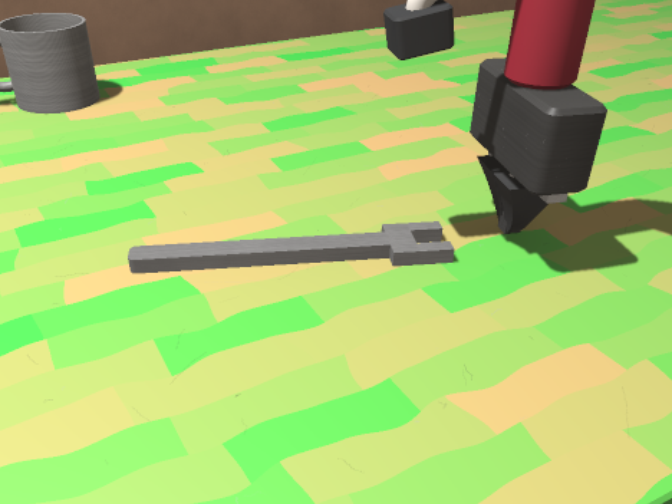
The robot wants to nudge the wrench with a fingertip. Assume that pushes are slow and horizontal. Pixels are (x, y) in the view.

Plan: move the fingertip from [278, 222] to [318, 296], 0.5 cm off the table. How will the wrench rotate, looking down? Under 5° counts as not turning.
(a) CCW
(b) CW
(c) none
a
